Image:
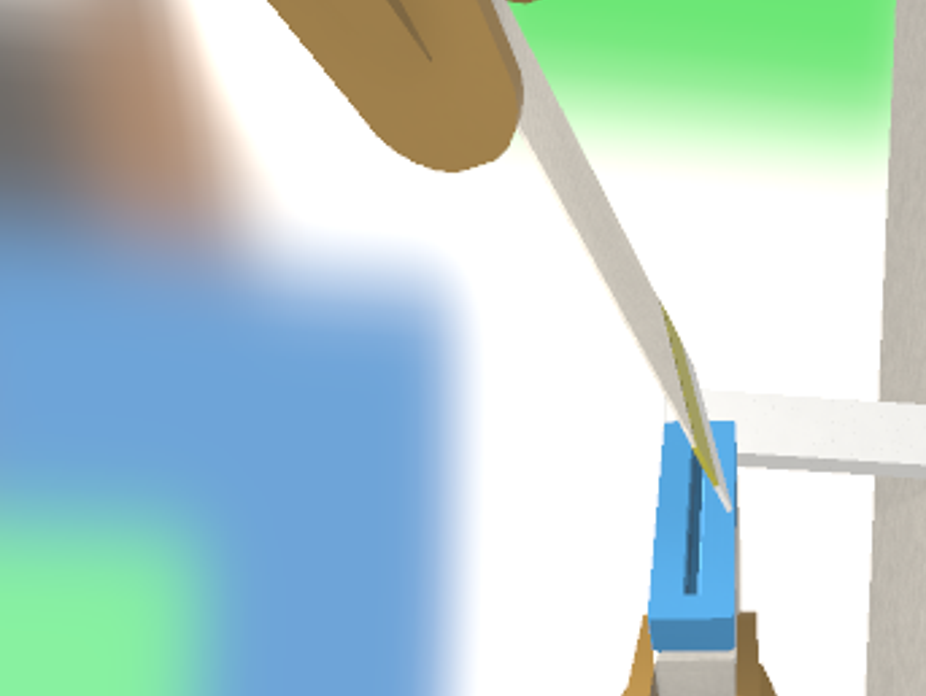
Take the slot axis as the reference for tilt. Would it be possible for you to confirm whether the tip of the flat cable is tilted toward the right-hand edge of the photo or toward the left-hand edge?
It is tilted toward the right-hand edge.
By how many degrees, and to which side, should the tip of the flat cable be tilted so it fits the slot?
19.3° to the left
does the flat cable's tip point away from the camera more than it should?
yes
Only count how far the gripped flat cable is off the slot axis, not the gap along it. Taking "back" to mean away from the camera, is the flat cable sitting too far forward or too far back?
too far back
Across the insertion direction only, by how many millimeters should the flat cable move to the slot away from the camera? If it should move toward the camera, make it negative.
-7.2 mm
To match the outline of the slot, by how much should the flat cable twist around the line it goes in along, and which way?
Clockwise, 10.1°.
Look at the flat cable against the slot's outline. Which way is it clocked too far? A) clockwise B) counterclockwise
B
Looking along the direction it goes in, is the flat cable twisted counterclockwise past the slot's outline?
Yes.
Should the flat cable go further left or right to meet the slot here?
left
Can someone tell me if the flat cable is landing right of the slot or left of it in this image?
It's landing right of it.
